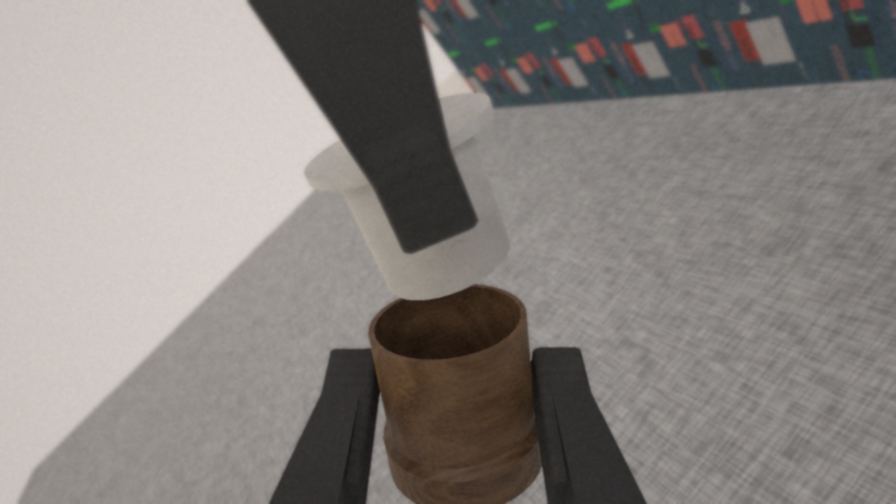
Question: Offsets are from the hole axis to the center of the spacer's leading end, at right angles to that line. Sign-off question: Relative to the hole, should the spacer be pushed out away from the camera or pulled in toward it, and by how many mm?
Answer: Out away from the camera, 0.8 mm
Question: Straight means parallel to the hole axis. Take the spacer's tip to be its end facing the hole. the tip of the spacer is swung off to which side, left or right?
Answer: right
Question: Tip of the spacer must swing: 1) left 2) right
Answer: 1
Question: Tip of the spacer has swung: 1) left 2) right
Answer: 2
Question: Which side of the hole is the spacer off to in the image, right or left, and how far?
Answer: Right, 1.9 mm
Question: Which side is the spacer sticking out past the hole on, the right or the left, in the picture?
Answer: right
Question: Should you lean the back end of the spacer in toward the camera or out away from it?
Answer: away
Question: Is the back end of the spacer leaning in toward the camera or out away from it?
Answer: toward
